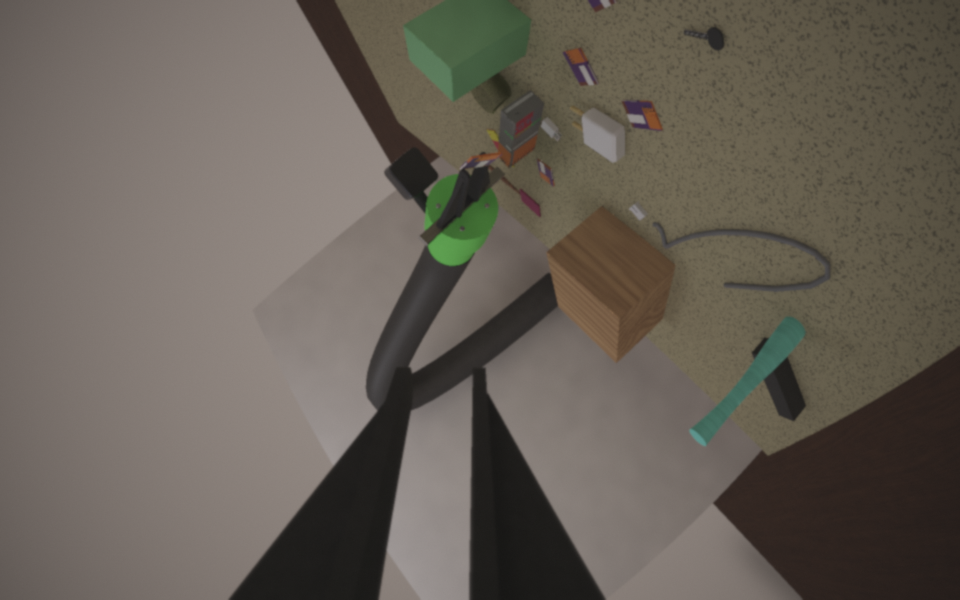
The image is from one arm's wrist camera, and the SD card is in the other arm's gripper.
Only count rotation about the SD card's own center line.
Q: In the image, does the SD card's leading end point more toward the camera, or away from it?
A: toward
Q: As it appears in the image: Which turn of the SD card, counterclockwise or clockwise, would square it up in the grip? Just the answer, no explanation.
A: counterclockwise
